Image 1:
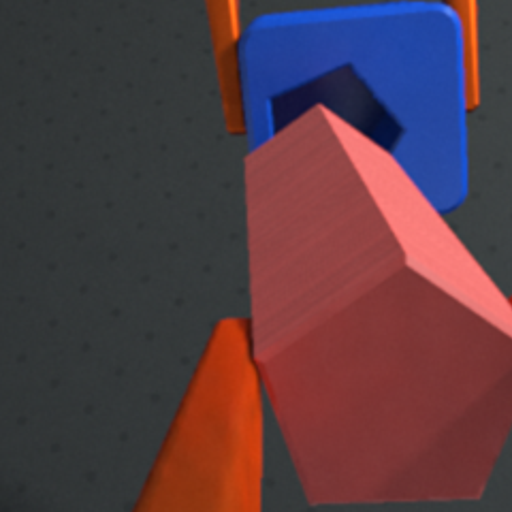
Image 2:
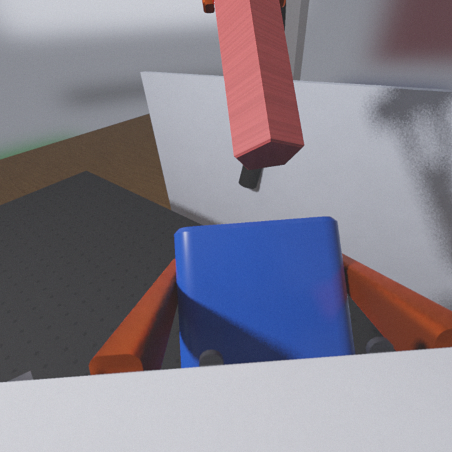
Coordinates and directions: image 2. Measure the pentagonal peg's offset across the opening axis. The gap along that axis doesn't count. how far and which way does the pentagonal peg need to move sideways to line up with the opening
6.0 mm left
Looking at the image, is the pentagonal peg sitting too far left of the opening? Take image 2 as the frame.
No
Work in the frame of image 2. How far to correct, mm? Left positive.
6.0 mm
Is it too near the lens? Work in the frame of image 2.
No
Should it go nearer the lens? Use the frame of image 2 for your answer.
Yes
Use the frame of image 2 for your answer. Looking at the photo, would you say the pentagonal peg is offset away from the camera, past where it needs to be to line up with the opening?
Yes
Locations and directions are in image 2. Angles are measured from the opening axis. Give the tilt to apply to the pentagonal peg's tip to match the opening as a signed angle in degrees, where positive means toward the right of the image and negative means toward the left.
-2°
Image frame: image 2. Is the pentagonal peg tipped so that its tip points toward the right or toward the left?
Its tip points toward the right.
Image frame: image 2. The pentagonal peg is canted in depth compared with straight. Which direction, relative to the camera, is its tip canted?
Toward the camera
